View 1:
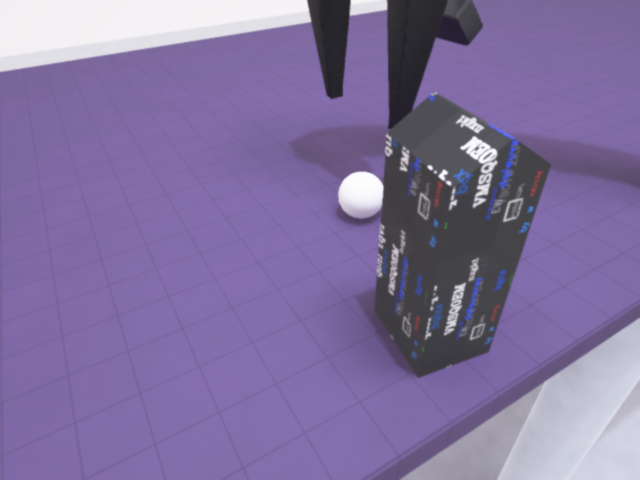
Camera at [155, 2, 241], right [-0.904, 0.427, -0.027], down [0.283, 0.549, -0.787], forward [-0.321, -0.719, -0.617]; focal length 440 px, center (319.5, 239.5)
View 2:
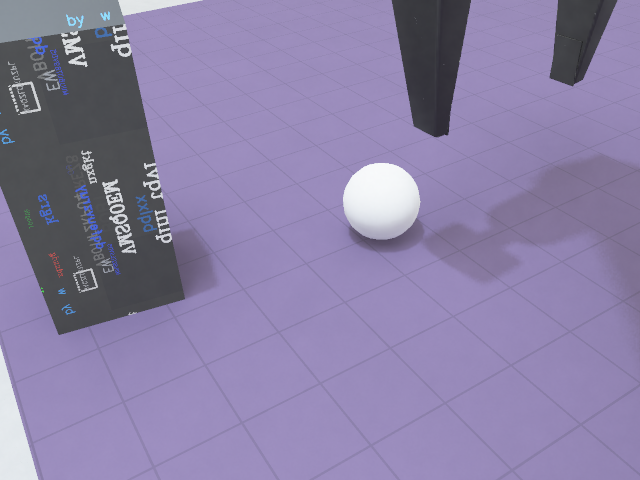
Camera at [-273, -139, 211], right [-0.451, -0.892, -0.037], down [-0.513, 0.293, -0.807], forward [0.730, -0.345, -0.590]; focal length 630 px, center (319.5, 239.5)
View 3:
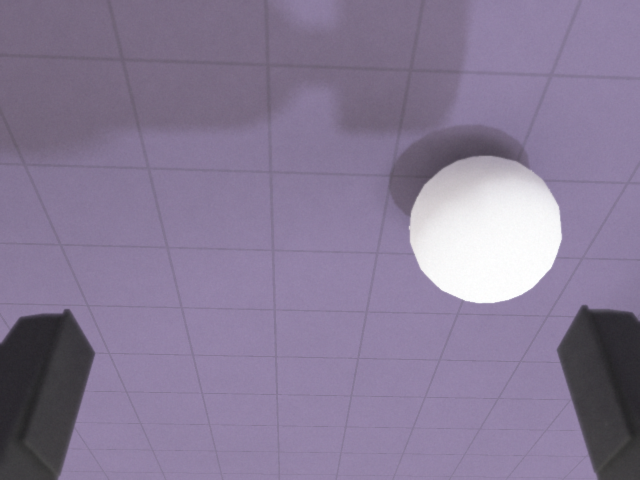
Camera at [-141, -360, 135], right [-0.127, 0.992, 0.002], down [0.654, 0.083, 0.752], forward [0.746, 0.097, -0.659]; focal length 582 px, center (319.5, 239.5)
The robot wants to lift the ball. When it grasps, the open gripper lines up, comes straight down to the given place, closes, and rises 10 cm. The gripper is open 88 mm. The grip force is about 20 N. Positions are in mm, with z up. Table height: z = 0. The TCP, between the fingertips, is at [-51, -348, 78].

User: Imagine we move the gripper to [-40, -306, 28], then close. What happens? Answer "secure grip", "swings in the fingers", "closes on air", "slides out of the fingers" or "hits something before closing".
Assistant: slides out of the fingers

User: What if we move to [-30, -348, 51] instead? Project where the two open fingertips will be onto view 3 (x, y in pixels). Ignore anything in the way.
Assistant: [128, 282] and [495, 279]

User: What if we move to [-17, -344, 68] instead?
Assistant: [133, 376] and [504, 373]
